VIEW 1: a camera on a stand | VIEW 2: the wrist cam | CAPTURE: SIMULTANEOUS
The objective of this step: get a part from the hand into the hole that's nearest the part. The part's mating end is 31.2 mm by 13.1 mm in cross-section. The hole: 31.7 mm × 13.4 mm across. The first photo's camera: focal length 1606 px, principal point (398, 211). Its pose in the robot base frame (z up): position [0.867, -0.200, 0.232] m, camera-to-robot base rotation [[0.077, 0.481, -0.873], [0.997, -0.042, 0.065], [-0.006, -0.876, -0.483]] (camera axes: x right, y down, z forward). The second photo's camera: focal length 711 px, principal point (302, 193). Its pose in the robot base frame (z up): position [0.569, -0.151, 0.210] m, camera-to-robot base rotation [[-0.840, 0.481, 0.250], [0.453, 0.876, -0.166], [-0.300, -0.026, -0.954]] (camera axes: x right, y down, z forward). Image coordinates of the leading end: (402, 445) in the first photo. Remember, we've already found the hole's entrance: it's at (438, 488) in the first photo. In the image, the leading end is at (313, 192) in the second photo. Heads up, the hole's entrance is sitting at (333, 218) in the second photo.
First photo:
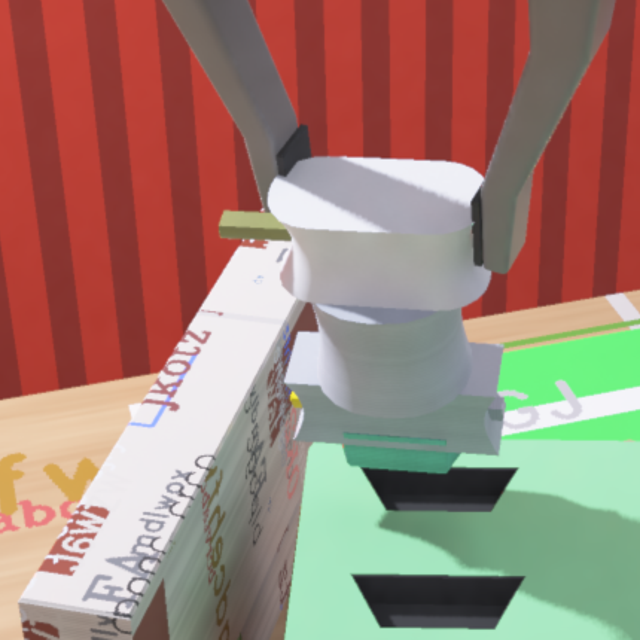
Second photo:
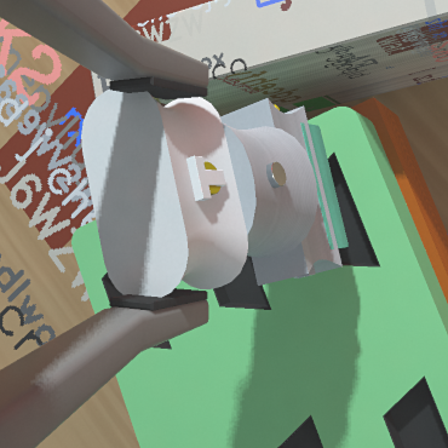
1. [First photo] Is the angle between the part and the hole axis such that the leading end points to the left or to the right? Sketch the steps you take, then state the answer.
Leading end at (402, 445)
50 mm back along its center line: (384, 259)
If it were straight, that would be at (401, 226)
The difference has a component of 16.8 px to the left
At about 5.54 px/mm, that's 16.8 / 5.54 = 3.0 mm
Its tail end leans asin(3.0 / 50) = 3° that way, so its leading end points to the right
Answer: Right
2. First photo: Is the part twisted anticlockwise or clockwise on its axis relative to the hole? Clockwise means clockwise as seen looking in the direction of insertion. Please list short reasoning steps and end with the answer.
Across its leading end, its midline runs from (331, 440) to (475, 451)
Matched to the hole, that would run from (330, 447) to (475, 443)
So it's rolled about 8° clockwise
Answer: Clockwise
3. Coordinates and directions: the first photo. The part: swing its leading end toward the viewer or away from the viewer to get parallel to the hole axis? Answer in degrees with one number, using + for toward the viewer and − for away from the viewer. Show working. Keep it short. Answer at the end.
If it were straight, the part would be seen about 53° from end-on
It's seen about 41° from end-on
Its tail end leans 53 - 41 = 12° toward the viewer, so its leading end points away from the viewer
Answer: 12
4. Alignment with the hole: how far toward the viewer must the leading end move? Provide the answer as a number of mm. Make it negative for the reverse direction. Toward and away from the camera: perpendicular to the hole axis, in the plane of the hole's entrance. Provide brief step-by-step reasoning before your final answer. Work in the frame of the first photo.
The first photo: leading end at (402, 445), hole at (438, 488)
The second photo: leading end at (313, 192), hole at (333, 218)
Let g be the gap along the axis, d the offset away from the first photo's camera, and s the offset to the right in the first photo
s ≈ -7.1 mm
In the first photo it looks 8.3 mm out along the axis: 0.78 g + 0.62 d + 0.01 s = 8.3
In the second photo it looks 4.9 mm out along the axis: 0.26 g - 0.9 d - 0.35 s = 4.9
Solving: g = 10.5 mm, d = 0.3 mm
Answer: 0.3
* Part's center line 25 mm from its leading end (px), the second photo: (258, 192)
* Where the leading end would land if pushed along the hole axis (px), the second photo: (324, 193)
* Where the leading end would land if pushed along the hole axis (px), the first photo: (403, 487)
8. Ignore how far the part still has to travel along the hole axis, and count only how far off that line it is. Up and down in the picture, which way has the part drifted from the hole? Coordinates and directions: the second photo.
Up
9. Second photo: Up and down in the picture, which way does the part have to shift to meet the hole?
Down
